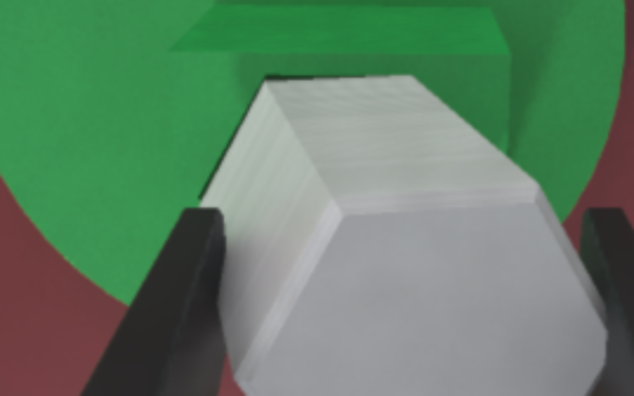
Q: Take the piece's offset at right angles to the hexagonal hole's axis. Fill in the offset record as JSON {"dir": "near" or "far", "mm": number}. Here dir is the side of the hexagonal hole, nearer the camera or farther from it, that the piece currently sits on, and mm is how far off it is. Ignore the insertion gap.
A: {"dir": "near", "mm": 1.2}
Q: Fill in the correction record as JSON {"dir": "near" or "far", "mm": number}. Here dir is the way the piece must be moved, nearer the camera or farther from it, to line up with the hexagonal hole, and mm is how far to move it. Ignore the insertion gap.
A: {"dir": "far", "mm": 1.2}
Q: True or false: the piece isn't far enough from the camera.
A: True
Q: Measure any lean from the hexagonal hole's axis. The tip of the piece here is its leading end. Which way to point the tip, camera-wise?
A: Toward the camera.
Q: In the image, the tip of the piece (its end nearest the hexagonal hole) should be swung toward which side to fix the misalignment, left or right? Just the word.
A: right
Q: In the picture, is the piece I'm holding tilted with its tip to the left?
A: Yes
